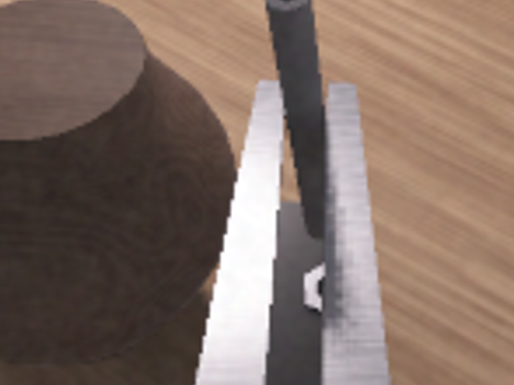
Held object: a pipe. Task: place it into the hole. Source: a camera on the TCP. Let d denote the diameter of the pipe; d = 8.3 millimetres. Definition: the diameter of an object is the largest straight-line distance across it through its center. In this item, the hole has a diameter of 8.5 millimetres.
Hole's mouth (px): [331, 287]
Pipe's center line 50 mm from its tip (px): [304, 108]
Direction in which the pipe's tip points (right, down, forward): [0.04, 0.67, 0.74]
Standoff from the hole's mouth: 30.6 mm
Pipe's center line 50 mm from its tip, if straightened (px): [331, 85]
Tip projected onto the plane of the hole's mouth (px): [316, 290]
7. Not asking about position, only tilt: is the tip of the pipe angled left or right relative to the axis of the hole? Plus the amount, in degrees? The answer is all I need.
Right, 6°
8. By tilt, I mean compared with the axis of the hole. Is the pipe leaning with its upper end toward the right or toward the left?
Its upper end is leaning toward the left.
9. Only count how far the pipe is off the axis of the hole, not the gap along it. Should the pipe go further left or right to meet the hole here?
right
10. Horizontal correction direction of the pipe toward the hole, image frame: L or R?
R
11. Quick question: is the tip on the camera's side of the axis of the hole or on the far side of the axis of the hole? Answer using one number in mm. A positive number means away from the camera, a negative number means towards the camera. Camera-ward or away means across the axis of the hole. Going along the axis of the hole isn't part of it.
-1.1
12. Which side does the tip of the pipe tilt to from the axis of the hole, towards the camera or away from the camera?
Away
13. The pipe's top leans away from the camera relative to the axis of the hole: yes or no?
No
